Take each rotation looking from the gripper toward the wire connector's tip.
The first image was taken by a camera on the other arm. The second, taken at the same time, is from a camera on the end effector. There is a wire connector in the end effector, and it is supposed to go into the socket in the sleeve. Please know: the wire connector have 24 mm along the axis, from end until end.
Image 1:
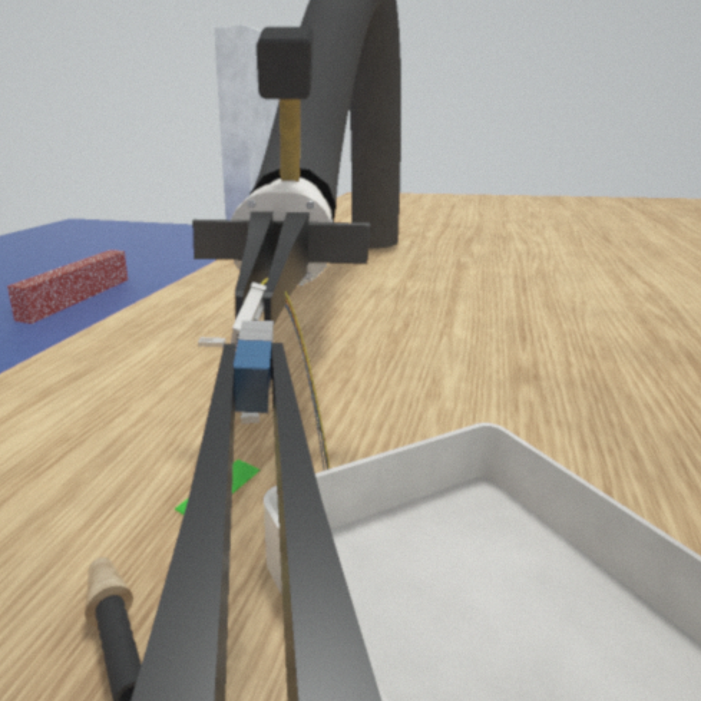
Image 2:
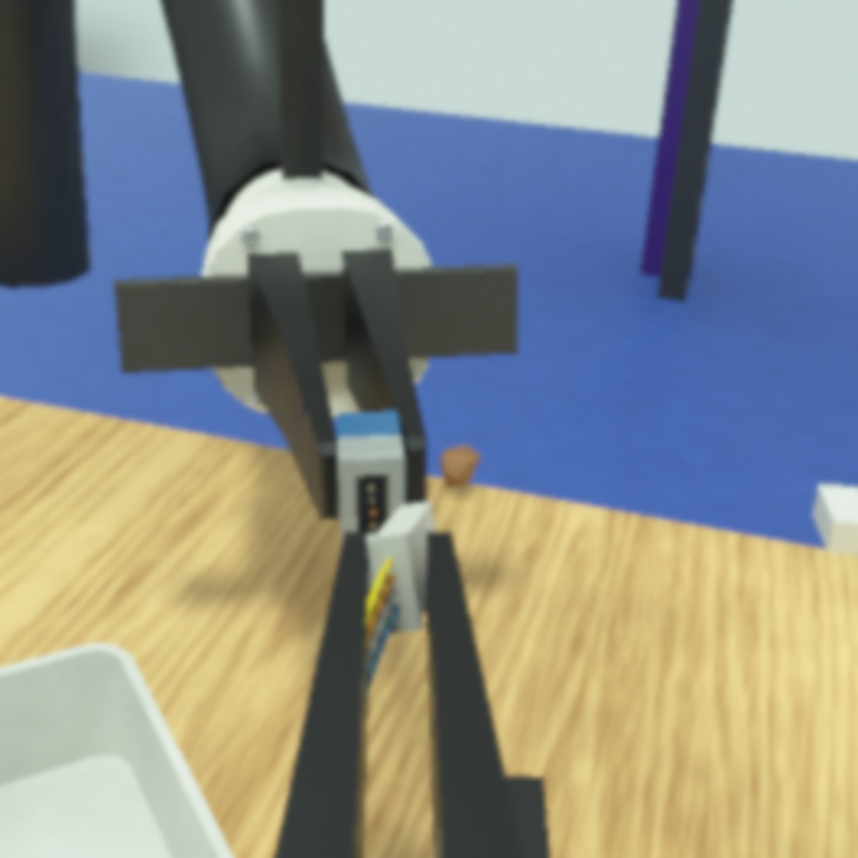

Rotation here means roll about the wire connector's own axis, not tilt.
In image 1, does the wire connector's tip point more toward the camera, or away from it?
Toward
